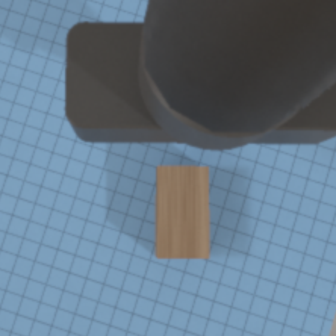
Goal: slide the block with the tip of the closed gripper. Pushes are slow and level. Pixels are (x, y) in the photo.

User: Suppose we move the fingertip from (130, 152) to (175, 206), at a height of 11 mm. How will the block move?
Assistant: It slides, and turns clockwise by about 30° (seen from above).
